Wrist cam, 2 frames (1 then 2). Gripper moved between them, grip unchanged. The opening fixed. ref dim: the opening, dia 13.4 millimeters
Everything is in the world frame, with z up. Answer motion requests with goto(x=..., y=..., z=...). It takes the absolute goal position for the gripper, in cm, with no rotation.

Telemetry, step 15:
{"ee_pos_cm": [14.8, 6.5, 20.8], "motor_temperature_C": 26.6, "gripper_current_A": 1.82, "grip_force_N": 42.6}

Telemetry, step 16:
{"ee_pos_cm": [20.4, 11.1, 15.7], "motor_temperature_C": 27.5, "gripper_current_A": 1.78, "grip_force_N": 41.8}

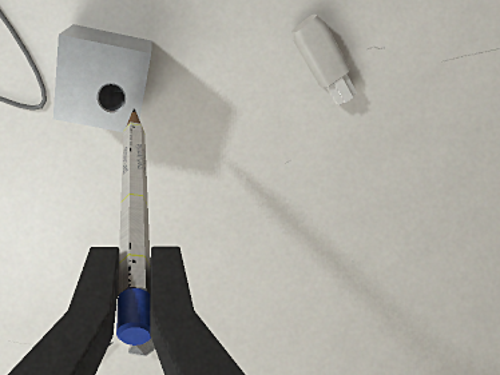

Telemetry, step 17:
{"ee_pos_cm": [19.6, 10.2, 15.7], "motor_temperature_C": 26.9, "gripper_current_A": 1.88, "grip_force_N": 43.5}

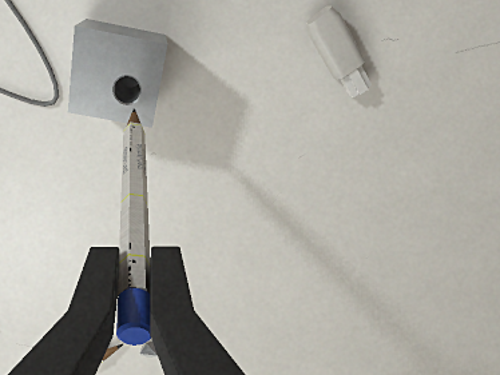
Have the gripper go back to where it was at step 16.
goto(x=20.4, y=11.1, z=15.7)
